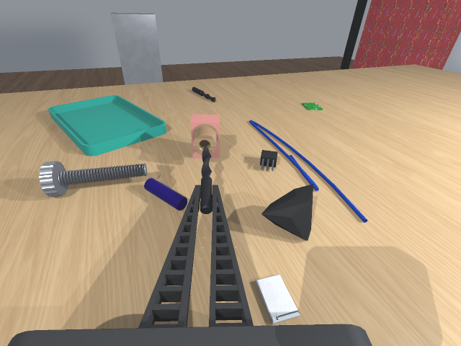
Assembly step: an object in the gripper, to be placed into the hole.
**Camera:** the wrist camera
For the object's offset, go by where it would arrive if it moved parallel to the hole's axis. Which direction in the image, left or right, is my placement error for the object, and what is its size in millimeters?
Right, 2.4 mm
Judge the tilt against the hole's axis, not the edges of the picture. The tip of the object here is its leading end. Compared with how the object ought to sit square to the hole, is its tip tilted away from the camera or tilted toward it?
Toward it
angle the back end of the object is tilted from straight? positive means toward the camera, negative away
-6°
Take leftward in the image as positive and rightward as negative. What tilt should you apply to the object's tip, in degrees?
-3°
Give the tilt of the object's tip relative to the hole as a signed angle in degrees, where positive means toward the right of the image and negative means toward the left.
-3°
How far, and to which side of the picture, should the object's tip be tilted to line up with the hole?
3° to the right
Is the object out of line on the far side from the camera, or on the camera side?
On the far side from the camera, 1.6 mm.
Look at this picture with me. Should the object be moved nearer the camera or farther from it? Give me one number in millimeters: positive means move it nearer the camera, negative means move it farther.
+1.6 mm
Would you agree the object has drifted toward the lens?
No
